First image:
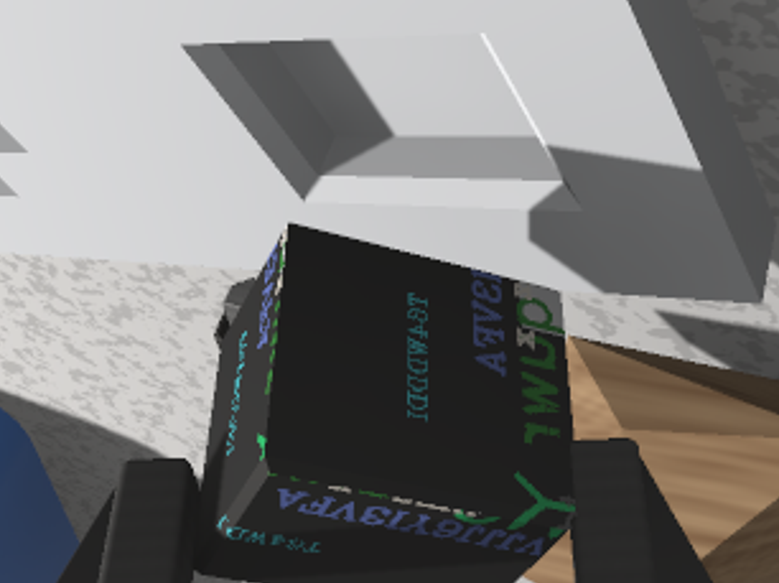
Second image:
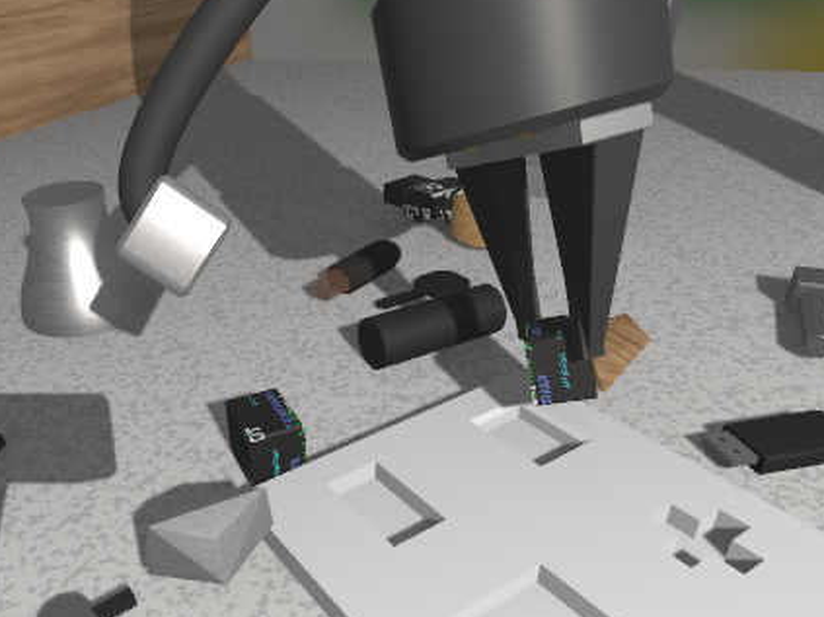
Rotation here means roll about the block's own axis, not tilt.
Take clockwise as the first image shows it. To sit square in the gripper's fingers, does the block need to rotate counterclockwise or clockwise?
counterclockwise
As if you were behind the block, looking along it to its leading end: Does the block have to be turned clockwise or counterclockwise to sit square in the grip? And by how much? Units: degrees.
26.6 deg counterclockwise
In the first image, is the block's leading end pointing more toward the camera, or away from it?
away
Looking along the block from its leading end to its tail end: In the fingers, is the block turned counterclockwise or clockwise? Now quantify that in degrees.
26.6 deg counterclockwise
